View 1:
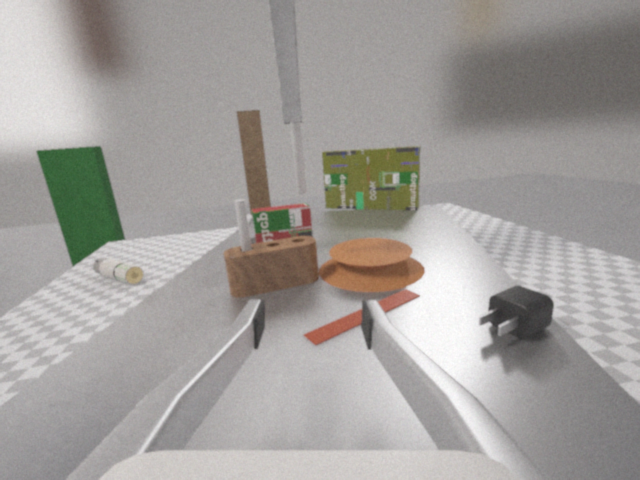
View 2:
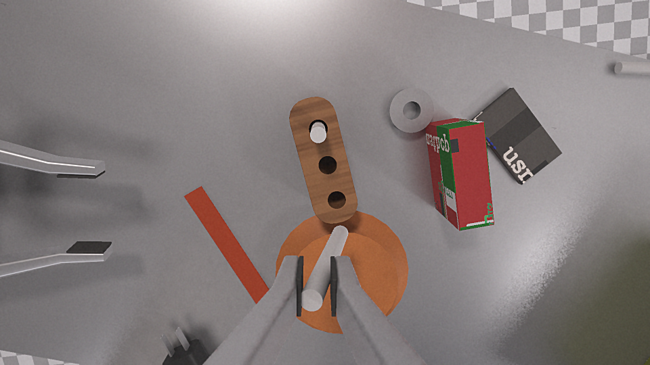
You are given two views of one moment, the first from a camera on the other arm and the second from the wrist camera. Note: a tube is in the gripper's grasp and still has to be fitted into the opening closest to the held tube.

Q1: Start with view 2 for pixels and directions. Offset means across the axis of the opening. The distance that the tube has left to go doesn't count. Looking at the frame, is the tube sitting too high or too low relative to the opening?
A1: Too low
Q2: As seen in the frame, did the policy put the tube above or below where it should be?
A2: Below
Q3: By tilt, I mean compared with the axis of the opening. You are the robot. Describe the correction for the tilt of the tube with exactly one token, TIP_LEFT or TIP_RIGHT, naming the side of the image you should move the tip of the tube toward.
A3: TIP_LEFT
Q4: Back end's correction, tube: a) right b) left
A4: a
